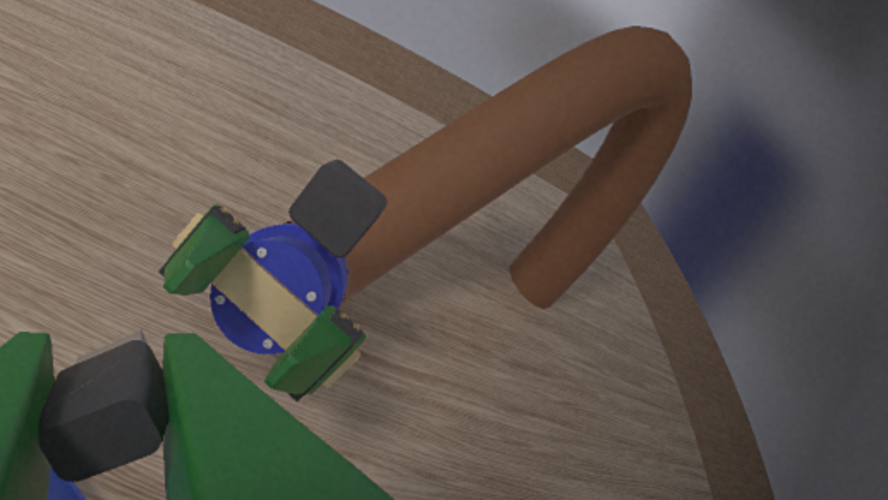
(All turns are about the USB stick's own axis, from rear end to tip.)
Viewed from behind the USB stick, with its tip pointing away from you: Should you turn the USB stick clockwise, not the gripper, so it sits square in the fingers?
Yes

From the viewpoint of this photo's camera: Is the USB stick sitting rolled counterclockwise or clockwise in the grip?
Counterclockwise

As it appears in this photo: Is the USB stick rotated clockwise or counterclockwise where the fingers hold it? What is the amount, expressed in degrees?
Counterclockwise, 26 degrees
